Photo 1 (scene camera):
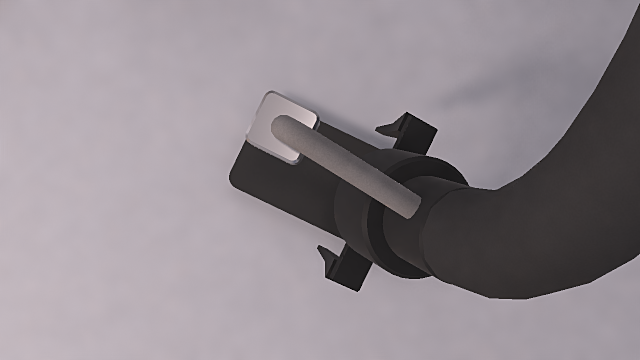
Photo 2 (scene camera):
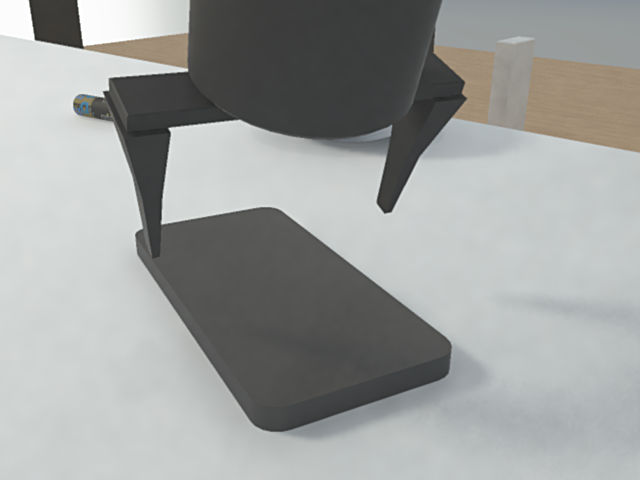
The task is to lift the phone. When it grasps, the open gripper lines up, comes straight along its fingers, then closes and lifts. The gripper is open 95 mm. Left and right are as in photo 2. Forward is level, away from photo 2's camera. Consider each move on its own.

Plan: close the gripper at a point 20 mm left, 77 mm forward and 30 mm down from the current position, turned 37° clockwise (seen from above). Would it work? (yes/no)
no

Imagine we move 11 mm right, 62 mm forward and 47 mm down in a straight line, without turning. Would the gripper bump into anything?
Yes

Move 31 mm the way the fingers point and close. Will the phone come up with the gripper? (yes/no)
yes

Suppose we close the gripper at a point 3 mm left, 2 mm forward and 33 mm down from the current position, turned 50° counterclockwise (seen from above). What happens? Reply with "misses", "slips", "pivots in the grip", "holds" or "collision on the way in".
collision on the way in

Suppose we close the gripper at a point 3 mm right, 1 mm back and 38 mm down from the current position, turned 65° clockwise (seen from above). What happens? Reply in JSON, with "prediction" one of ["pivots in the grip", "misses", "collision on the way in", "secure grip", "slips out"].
{"prediction": "collision on the way in"}

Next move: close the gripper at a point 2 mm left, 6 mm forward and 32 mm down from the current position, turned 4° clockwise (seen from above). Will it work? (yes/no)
yes

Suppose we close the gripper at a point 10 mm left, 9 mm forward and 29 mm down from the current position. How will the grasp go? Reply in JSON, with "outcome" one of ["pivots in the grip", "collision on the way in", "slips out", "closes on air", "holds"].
{"outcome": "holds"}

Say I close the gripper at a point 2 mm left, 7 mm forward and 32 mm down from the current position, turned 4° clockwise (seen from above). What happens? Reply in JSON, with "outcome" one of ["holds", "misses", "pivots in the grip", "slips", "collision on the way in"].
{"outcome": "holds"}
